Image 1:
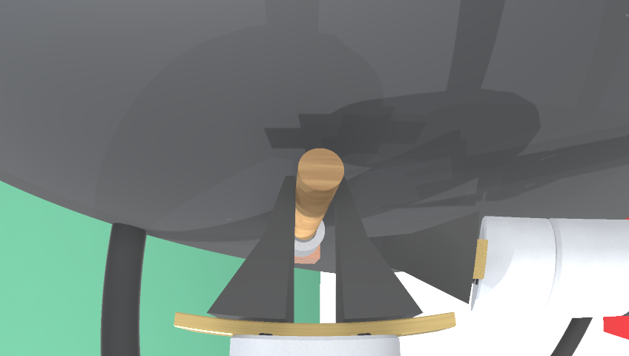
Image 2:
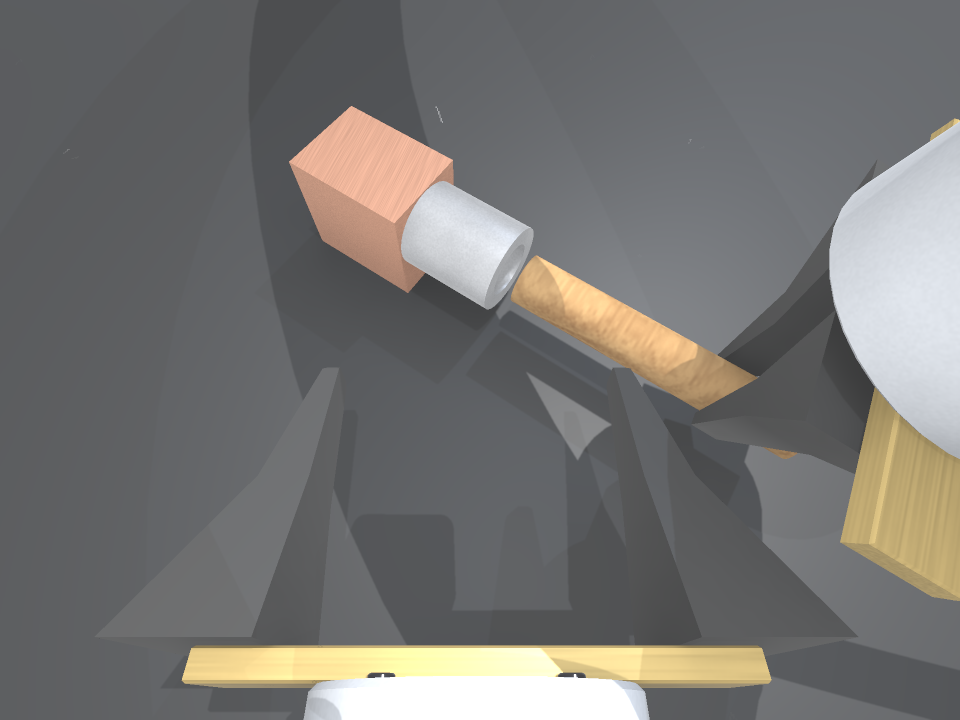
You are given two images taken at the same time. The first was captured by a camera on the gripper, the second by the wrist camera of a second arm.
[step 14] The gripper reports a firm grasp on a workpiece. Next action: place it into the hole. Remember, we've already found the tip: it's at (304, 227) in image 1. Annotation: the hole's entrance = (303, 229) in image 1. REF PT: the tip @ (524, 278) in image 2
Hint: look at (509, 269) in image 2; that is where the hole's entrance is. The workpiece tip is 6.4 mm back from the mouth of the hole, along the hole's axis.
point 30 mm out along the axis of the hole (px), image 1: (306, 219)
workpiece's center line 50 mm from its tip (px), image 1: (309, 207)
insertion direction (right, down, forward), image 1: [-0.10, 0.40, 0.91]
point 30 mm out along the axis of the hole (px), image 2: (581, 311)
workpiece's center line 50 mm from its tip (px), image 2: (650, 350)
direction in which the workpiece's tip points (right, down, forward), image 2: [-0.83, -0.52, 0.20]
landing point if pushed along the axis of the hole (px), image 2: (509, 270)
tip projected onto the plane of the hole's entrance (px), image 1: (303, 229)
